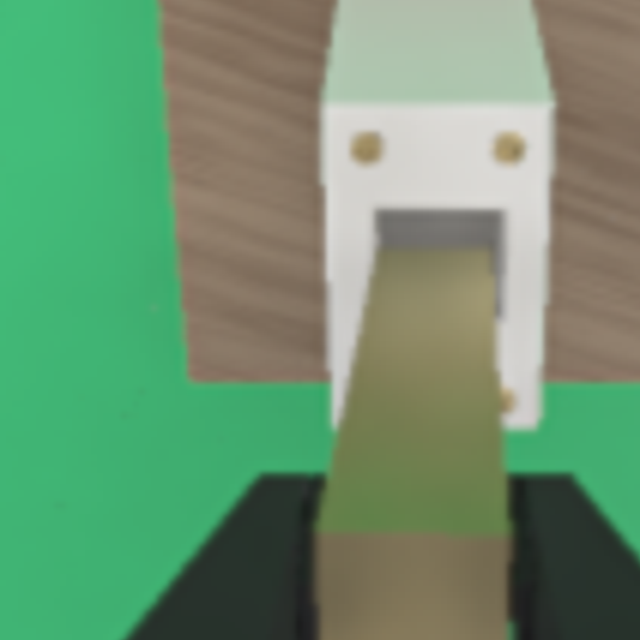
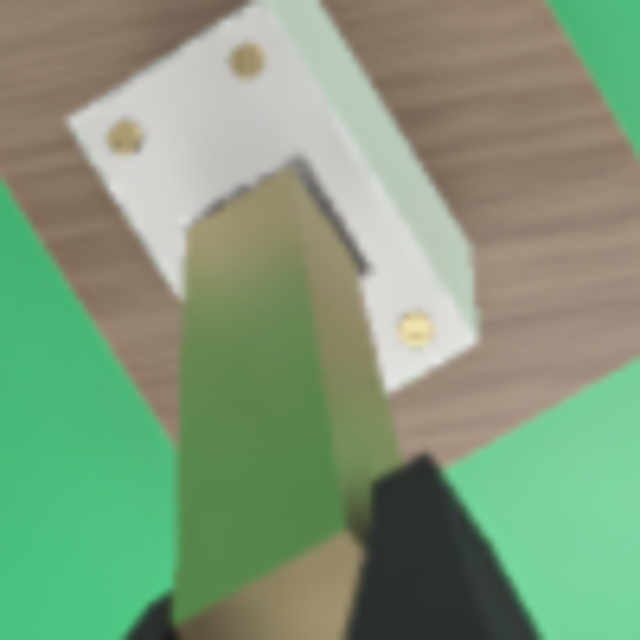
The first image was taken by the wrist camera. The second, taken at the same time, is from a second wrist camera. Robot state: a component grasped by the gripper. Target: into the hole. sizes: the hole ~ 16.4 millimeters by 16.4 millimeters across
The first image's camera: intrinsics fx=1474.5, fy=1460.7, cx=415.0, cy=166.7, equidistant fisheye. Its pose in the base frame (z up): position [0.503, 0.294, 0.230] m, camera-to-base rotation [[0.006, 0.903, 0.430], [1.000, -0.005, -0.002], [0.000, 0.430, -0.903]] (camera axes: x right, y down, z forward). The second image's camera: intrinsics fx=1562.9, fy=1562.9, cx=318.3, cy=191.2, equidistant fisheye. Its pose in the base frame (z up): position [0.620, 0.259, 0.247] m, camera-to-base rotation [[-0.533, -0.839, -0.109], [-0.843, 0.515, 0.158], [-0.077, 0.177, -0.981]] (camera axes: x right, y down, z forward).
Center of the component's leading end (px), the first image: (433, 302)
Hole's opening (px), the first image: (439, 266)
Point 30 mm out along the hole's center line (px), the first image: (443, 397)
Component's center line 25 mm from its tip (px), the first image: (428, 373)
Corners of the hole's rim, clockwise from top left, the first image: (375, 210), (505, 210), (501, 320), (376, 320)
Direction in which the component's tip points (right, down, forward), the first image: [0.03, -0.22, 0.97]
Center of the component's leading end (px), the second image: (271, 246)
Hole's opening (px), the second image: (277, 247)
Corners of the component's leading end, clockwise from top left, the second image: (184, 230), (290, 165), (356, 262), (252, 324)
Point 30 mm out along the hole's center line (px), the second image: (246, 310)
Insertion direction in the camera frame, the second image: [0.08, -0.18, 0.98]
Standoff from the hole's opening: 6.8 mm
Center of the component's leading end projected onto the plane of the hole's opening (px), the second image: (277, 234)
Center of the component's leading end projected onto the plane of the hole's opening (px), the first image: (432, 275)
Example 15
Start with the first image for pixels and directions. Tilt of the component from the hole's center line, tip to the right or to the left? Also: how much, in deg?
1° right
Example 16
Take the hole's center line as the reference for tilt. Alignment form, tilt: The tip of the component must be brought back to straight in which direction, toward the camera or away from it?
The tip must be brought back 13° toward the camera.
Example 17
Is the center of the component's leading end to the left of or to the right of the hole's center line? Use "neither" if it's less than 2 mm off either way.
neither
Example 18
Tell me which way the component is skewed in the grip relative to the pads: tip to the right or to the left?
Right
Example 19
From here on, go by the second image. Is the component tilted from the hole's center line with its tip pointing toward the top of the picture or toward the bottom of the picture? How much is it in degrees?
10° up
